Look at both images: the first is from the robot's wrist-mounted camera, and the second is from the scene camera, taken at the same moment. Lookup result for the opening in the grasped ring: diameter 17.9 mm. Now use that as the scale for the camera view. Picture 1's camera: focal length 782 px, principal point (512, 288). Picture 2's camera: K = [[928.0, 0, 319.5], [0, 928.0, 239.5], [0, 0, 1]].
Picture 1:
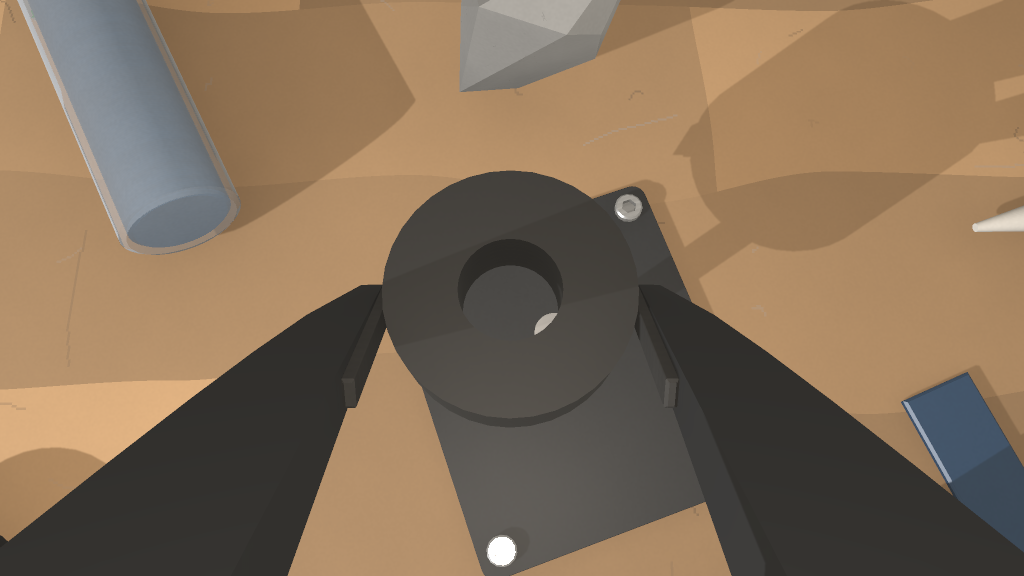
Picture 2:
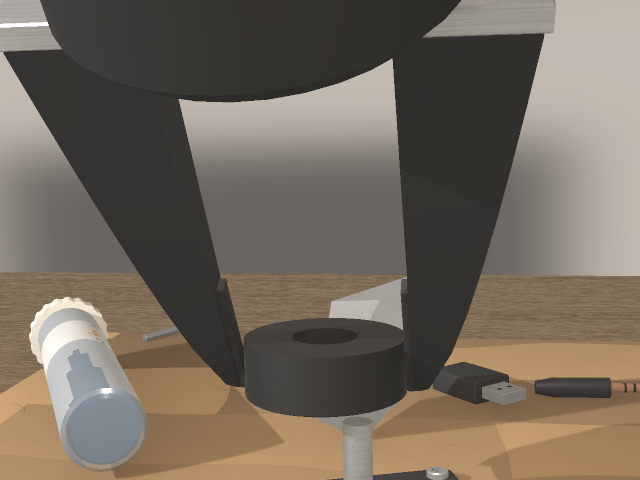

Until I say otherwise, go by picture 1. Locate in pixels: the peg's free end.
(554, 332)
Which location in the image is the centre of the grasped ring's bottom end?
(510, 310)
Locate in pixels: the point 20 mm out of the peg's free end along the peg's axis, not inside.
(560, 307)
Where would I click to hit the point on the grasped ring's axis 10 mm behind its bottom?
(510, 296)
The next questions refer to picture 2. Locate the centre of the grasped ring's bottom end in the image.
(326, 391)
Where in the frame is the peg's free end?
(357, 421)
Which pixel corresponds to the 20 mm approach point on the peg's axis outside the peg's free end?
(356, 348)
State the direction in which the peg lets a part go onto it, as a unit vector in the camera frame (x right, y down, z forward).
[0.02, 0.99, 0.14]
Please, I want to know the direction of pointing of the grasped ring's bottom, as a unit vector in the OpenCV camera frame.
[0.02, 0.99, 0.14]
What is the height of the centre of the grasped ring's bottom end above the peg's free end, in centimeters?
0.7
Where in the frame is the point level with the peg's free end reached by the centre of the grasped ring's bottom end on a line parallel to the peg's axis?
(326, 417)
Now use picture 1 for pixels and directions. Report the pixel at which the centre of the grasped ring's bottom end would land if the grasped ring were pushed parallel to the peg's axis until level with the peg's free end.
(510, 319)
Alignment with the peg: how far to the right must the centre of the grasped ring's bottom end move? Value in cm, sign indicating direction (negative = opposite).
0.9
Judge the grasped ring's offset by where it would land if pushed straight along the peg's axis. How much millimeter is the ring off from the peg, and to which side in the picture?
9 mm to the left
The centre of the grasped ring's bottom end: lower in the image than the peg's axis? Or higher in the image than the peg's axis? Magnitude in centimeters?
0.3 cm higher
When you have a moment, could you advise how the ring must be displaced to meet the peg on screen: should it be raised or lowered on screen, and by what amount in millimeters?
Lowered, 3 mm
